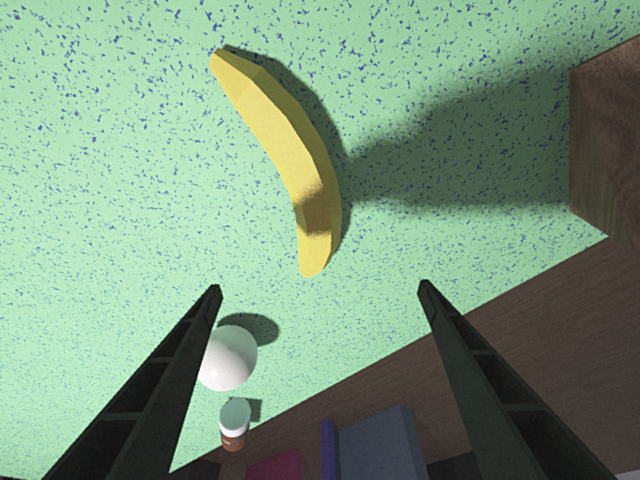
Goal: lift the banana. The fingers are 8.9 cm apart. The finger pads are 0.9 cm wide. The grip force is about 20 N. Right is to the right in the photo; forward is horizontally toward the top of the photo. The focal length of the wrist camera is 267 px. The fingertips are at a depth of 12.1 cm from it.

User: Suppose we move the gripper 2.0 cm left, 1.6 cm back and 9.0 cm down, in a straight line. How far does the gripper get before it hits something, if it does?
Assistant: About 6.2 cm

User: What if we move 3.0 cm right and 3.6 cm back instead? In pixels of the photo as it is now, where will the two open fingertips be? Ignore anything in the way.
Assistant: (292, 338) and (458, 334)

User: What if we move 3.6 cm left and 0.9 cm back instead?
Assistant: (149, 304) and (338, 300)
